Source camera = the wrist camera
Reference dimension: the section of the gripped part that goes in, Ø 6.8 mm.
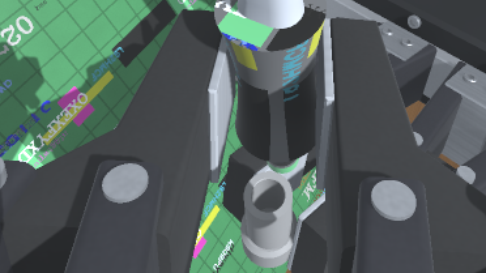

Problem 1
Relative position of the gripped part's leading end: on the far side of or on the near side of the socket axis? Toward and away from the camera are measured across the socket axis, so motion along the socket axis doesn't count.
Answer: far side
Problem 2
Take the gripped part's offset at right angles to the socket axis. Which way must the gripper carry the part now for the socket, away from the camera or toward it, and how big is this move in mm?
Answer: Toward the camera, 4.1 mm.
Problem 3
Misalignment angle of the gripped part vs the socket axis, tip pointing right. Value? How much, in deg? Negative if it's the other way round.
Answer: +2
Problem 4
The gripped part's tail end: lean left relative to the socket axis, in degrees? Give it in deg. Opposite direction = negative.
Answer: +2
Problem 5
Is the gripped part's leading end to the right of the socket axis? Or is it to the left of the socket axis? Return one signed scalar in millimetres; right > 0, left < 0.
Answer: +3.2
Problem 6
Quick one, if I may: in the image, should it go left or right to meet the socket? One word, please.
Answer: left
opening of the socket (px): (268, 194)
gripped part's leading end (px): (282, 158)
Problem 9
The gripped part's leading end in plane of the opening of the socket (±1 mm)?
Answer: no
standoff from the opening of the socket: 7.8 mm
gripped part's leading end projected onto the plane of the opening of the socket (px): (282, 175)
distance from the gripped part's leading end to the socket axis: 5.2 mm
